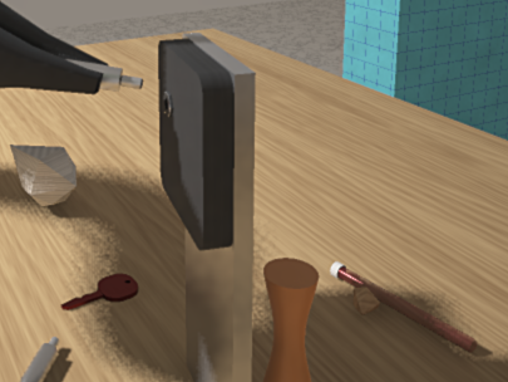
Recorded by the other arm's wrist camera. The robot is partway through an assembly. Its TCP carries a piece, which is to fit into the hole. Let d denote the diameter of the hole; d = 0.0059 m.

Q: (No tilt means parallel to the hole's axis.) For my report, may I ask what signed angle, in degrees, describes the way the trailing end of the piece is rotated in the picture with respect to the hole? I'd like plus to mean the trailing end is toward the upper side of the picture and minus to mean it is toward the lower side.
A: +15°
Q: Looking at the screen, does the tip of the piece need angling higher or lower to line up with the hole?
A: Higher
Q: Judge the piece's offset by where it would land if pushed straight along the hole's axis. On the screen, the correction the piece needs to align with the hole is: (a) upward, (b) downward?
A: (b) downward
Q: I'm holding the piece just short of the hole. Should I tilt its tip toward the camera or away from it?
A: Away from the camera.
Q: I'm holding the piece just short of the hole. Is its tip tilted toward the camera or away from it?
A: Toward the camera.
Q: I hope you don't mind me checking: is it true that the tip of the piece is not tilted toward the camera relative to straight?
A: No
